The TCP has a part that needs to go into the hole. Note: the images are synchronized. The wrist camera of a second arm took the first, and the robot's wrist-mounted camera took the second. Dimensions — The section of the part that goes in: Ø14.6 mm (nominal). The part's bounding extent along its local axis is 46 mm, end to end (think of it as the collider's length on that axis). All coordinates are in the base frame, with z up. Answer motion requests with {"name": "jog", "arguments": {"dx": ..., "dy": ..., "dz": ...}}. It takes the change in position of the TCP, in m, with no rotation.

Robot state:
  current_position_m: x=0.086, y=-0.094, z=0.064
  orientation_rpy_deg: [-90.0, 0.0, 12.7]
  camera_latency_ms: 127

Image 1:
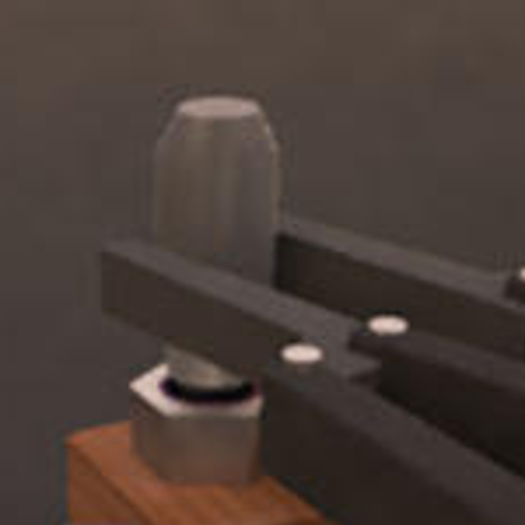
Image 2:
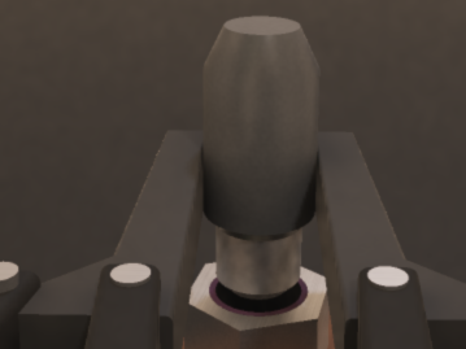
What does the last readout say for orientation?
[-90.0, 0.0, 12.7]
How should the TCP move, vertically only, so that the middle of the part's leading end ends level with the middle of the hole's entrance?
{"name": "jog", "arguments": {"dx": 0.000, "dy": 0.000, "dz": -0.001}}
